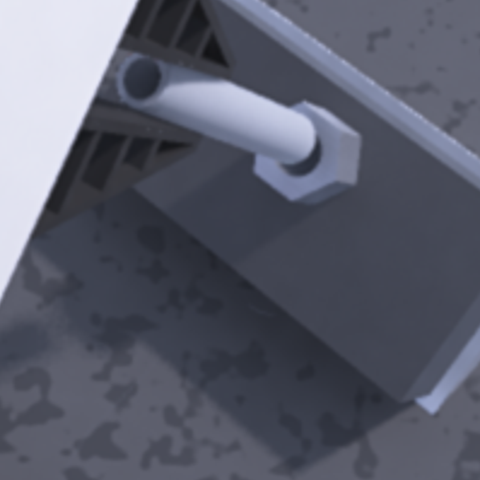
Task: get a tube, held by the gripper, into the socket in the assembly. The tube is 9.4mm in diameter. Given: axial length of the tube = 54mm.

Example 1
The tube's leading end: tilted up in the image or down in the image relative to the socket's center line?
Down
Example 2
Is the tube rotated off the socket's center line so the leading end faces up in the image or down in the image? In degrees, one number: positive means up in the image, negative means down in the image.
-3.0
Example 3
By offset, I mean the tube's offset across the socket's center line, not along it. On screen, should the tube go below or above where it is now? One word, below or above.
below
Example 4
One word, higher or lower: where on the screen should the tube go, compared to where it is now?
lower
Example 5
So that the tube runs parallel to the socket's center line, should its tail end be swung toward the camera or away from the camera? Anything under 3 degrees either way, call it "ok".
Toward
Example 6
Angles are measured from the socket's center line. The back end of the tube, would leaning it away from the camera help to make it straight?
No
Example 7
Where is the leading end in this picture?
[291, 138]
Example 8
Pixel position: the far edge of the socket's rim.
[273, 145]
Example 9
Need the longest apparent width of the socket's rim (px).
52 px
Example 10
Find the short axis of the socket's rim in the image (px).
49 px
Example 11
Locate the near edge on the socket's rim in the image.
[321, 157]
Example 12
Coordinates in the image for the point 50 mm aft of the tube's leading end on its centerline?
[156, 84]
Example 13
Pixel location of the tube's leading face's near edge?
[313, 144]
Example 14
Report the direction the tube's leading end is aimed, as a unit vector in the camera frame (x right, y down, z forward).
[0.46, 0.18, 0.87]
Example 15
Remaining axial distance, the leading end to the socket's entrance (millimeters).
5 mm
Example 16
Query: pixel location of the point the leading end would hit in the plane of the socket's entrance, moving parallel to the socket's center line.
[300, 140]
